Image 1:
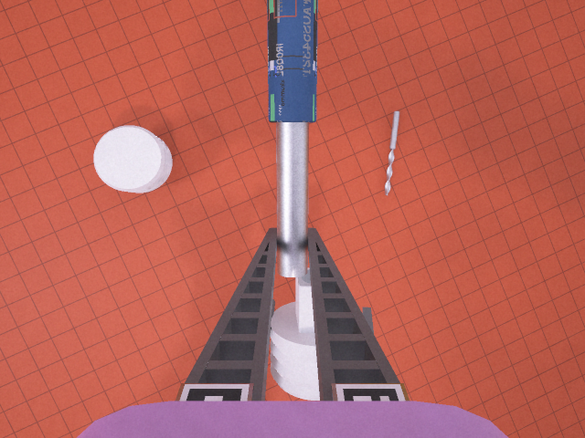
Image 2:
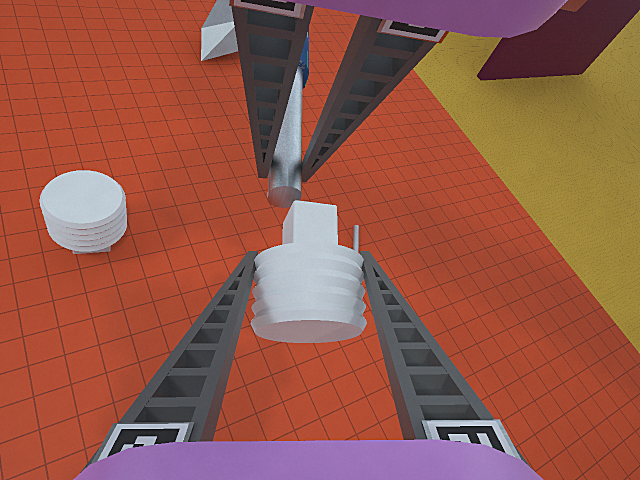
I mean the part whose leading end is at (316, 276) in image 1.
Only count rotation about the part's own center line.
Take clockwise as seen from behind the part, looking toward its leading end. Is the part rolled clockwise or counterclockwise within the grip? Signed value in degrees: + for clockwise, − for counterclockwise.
15
